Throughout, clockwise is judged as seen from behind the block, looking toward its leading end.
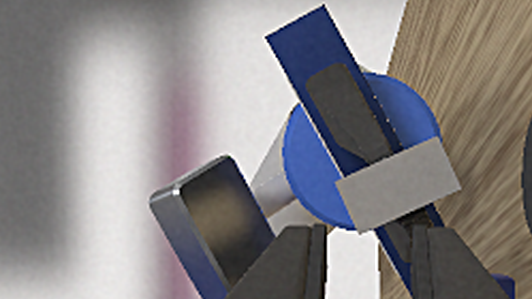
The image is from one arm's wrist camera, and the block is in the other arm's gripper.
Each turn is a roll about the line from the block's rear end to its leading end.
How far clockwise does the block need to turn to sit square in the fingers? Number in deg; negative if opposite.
5
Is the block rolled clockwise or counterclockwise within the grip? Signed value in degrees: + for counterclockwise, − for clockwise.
5
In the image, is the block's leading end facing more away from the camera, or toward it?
toward
